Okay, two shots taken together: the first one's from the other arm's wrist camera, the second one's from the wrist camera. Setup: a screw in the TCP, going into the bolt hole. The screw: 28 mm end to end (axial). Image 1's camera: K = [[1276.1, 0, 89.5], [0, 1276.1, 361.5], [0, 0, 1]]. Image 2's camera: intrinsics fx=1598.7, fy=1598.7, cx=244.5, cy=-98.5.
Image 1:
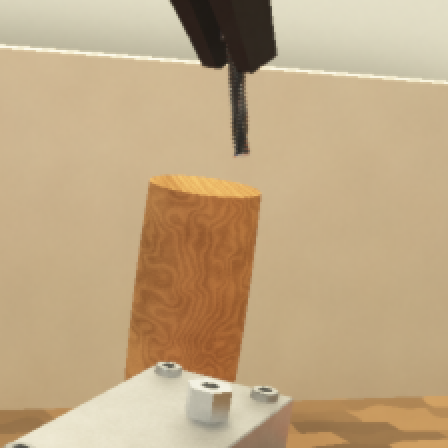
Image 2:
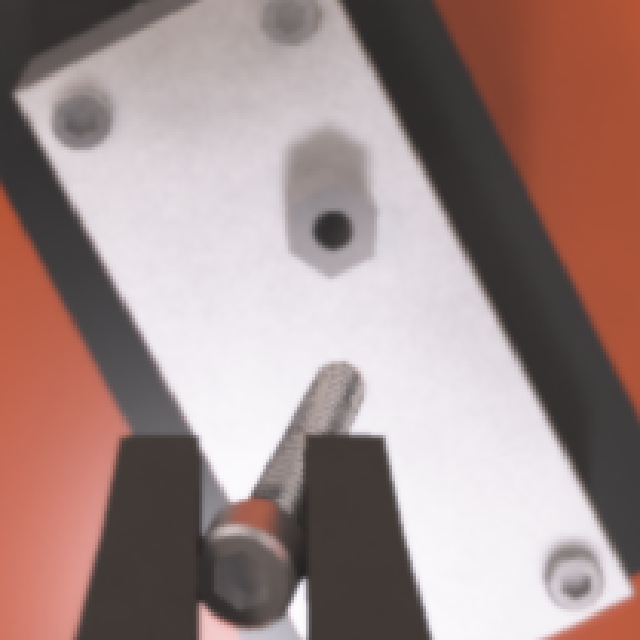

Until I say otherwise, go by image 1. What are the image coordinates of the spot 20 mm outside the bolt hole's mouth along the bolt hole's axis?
(222, 298)

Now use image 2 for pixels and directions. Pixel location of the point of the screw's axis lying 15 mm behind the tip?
(294, 475)

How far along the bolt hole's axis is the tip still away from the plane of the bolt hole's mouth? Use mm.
50.1 mm

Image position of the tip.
(340, 385)

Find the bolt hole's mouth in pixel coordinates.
(333, 230)

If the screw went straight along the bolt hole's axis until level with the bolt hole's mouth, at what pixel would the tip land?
(294, 198)

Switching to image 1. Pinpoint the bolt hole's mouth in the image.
(210, 385)

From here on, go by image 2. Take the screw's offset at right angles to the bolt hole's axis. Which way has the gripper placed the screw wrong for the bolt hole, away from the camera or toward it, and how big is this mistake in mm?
Toward the camera, 4.5 mm.

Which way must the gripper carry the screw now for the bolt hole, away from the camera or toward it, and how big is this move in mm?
Away from the camera, 4.5 mm.

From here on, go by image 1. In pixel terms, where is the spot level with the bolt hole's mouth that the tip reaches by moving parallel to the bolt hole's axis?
(210, 378)

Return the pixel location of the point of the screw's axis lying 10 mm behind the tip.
(238, 109)

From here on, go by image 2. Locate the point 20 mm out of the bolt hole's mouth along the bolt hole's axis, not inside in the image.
(353, 294)

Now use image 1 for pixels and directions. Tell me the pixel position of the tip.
(241, 156)

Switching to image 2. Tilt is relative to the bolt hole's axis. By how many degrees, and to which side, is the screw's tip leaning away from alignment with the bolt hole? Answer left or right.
16 degrees, right

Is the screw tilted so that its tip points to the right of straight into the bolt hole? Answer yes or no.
yes

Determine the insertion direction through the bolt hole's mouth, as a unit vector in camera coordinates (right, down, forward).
[-0.04, -0.09, 1.00]
